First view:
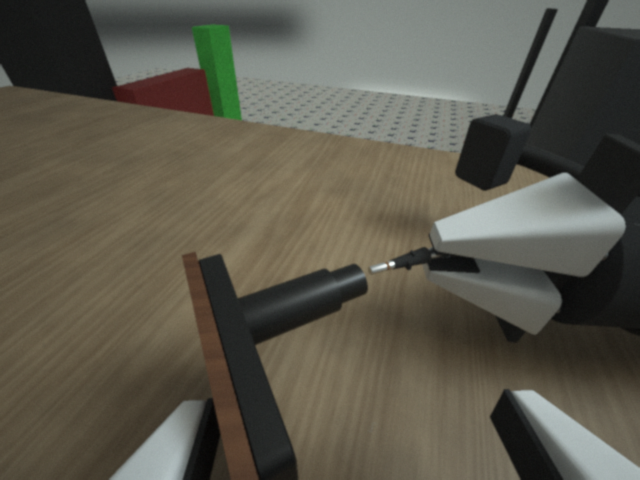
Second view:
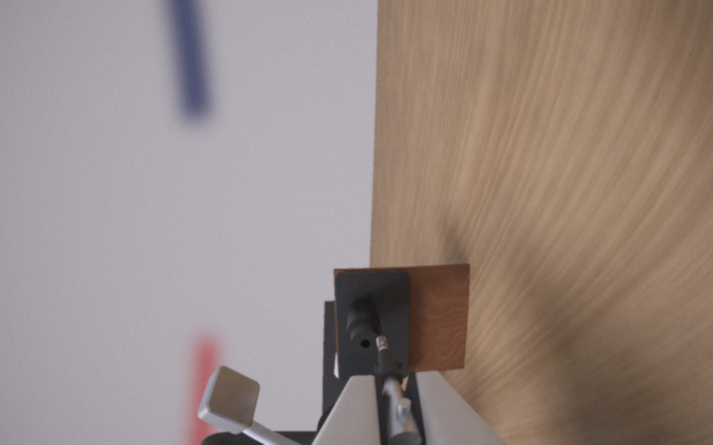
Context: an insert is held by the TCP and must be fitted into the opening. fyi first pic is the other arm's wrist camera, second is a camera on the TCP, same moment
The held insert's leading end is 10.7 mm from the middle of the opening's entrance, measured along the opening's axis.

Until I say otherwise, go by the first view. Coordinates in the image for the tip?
[369, 270]

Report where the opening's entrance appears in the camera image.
[358, 279]

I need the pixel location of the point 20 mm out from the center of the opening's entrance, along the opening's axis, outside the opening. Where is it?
[398, 263]

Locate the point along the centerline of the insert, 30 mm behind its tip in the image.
[425, 255]

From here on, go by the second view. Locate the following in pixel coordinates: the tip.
[381, 339]

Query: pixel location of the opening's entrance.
[365, 343]

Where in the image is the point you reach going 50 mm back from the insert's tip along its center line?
[400, 422]

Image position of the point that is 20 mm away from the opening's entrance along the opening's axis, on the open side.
[367, 364]

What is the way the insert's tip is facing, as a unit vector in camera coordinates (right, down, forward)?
[-0.03, -0.11, 0.99]

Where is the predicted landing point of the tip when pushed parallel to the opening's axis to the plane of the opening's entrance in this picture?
[379, 330]

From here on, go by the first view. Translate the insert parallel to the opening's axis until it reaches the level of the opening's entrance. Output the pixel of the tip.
[348, 278]

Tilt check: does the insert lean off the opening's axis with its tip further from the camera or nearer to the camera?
further

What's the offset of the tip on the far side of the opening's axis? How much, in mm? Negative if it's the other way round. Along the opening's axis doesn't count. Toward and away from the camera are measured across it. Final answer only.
8.5

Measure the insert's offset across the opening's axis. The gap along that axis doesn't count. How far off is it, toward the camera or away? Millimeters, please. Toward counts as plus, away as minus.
-8.5 mm

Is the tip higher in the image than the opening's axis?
yes

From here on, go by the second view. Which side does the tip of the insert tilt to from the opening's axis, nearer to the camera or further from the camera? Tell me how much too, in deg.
nearer, 4 degrees

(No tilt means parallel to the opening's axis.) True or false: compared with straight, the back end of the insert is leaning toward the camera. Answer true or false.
false
